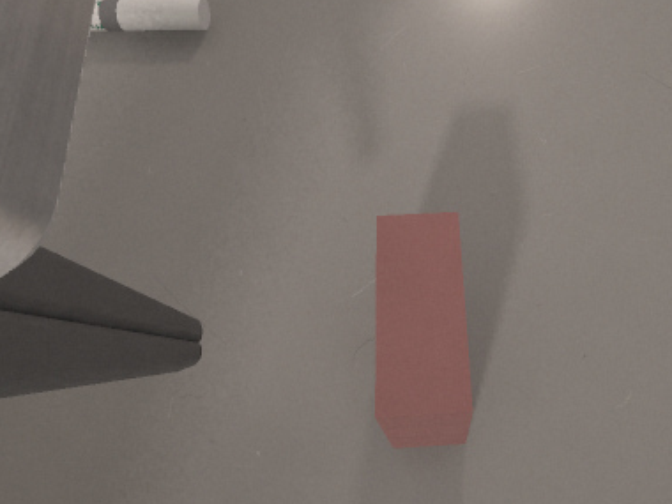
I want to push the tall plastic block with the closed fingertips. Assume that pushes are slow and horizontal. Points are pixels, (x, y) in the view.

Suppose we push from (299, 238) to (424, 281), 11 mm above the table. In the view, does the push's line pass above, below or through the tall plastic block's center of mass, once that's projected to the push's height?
Above it

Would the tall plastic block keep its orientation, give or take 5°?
No
